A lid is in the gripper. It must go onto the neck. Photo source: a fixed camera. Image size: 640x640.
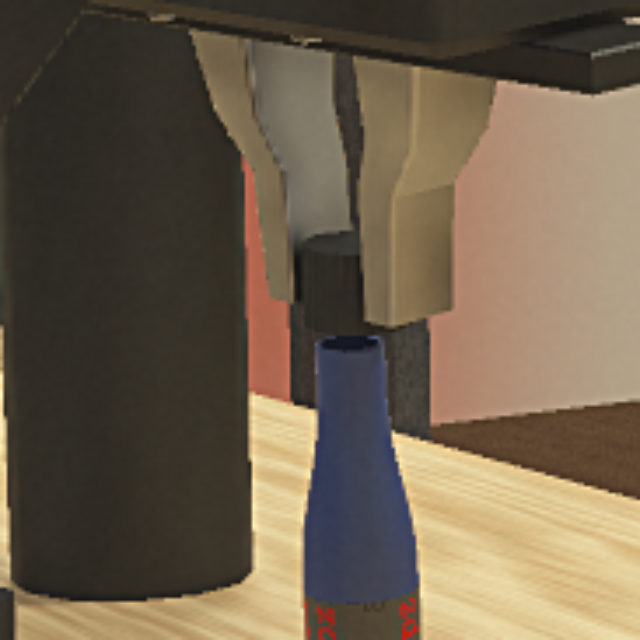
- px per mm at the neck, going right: 6.3
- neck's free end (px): (349, 342)
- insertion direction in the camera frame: [0.02, 0.96, 0.28]
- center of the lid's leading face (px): (357, 322)
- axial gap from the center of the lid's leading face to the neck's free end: 4.0 mm
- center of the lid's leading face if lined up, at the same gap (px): (348, 318)
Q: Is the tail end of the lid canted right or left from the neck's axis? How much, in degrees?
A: right, 2°
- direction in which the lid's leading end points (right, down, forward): [-0.01, 0.96, 0.27]
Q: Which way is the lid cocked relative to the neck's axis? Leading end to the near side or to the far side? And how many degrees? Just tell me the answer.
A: 0°
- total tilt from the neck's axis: 2°
